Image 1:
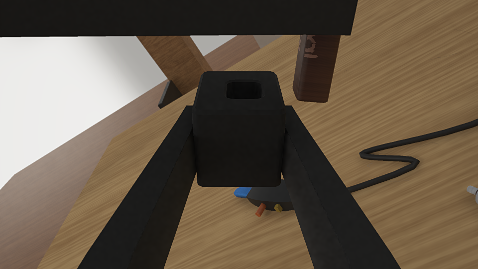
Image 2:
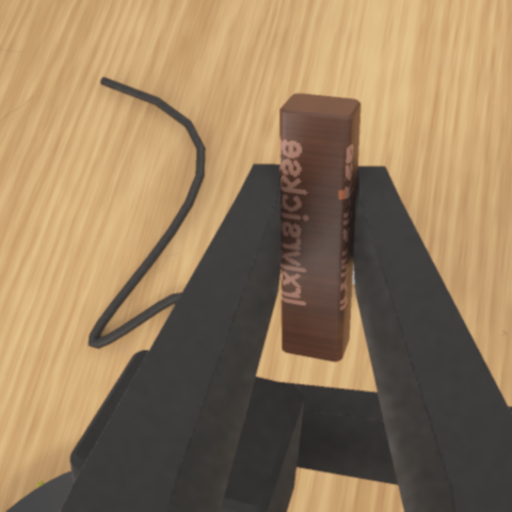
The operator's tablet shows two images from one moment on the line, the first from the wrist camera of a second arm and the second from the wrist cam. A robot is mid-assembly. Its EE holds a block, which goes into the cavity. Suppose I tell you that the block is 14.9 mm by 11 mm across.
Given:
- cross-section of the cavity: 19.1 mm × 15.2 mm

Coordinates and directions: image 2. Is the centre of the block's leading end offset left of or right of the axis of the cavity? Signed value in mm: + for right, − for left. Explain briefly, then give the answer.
Tip at [315, 344], cavity at [200, 412]
Gap along the axis ≈ 6.1 mm
Pushed straight in, it lands at [313, 362]
Its miss has a component of 110.0 px right
Scale that way ≈ 4.28 px/mm
Offset = 110.0 / 4.28 = 25.7 mm
Answer: 25.7
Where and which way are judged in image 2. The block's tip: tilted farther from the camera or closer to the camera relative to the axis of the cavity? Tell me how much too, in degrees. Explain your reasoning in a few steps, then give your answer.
Tip at [315, 344]
50 mm back along its center line: [319, 153]
If it were straight, that would be at [337, 164]
The difference has a component of 11.8 px farther from the camera
At about 2.47 px/mm, that's 11.8 / 2.47 = 4.8 mm
Its back end leans asin(4.8 / 50) = 6° that way, so its tip points closer to the camera
Answer: Closer, 6°
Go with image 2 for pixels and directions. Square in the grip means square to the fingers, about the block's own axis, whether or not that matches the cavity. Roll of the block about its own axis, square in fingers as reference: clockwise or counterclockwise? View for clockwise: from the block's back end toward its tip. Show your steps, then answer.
Across its tip, its midline runs from [288, 339] to [343, 349]
Square in the fingers, that would run from [287, 344] to [344, 345]
So it's rolled about 14° clockwise
Answer: Clockwise
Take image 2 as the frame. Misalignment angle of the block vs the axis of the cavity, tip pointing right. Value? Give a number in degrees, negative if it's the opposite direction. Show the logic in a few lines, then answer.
Tip at [315, 344]
50 mm back along its center line: [319, 153]
If it were straight, that would be at [337, 164]
The difference has a component of 16.7 px left
At about 4.91 px/mm, that's 16.7 / 4.91 = 3.4 mm
Its back end leans asin(3.4 / 50) = 4° that way, so its tip points right
Answer: 4
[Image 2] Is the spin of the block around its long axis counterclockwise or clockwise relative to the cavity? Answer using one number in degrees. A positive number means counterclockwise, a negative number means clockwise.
-2
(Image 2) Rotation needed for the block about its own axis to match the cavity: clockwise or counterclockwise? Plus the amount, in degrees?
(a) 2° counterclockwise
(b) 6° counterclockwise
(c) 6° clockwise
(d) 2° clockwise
a
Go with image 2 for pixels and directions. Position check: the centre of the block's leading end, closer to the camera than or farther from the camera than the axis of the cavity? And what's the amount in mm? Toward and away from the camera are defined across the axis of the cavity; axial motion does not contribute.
Farther, 17.2 mm
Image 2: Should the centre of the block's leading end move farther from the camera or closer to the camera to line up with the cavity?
Closer
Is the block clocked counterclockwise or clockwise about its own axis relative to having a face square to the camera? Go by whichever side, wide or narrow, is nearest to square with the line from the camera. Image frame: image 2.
Clockwise
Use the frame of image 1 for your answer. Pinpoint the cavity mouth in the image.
[244, 88]
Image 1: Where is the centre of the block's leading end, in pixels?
[309, 95]
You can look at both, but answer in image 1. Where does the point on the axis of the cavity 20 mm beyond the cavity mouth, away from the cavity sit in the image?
[244, 41]
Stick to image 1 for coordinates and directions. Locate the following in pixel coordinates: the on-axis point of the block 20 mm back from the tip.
[318, 38]
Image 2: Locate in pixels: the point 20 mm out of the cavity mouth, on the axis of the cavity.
[199, 348]
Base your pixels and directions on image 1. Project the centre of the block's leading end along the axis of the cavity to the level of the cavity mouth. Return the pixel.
[307, 110]
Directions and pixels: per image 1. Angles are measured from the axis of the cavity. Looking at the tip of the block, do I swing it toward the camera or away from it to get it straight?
Away
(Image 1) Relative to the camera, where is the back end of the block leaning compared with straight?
Away from the camera
